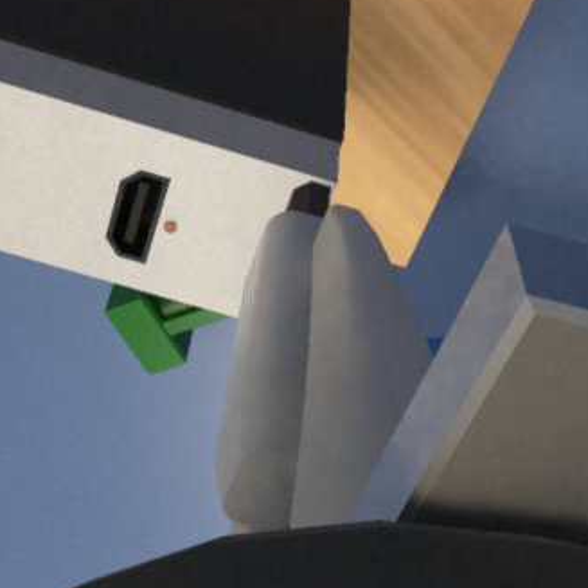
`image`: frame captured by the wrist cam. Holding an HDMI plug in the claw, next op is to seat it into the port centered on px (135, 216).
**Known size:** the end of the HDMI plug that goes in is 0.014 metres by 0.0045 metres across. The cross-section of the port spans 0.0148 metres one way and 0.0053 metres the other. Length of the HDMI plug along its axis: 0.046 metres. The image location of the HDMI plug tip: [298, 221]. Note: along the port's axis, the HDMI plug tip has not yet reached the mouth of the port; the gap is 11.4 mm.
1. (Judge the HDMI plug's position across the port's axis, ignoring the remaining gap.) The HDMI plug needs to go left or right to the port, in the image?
Left
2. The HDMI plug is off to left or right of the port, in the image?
Right
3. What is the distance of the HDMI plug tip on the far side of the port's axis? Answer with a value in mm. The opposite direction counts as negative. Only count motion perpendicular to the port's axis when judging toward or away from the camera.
-13.1
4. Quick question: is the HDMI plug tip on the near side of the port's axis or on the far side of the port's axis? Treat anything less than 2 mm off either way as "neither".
near side
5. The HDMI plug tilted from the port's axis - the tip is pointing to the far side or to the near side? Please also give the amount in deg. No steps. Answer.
0°
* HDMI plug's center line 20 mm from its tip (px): [286, 318]
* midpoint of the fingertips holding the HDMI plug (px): [304, 303]
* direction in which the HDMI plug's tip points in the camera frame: [0.09, -0.57, 0.82]
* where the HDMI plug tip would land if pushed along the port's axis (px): [303, 176]
